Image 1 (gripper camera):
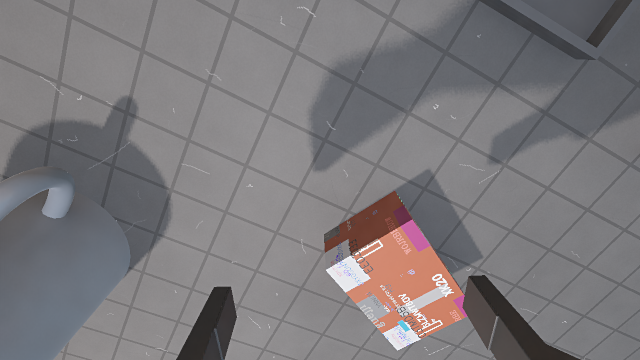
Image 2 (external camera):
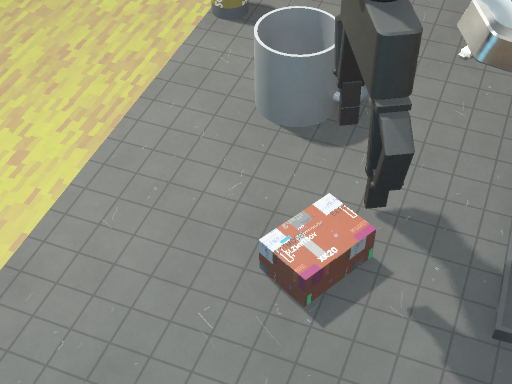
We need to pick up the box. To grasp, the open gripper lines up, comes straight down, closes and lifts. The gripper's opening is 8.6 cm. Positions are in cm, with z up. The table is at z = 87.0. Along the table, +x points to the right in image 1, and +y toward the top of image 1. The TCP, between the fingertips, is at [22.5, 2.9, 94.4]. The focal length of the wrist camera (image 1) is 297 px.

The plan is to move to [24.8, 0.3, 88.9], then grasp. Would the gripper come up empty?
No

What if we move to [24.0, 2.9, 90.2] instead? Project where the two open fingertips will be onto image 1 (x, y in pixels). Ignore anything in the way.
[284, 237] and [455, 230]

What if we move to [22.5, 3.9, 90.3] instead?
[252, 220] and [429, 213]
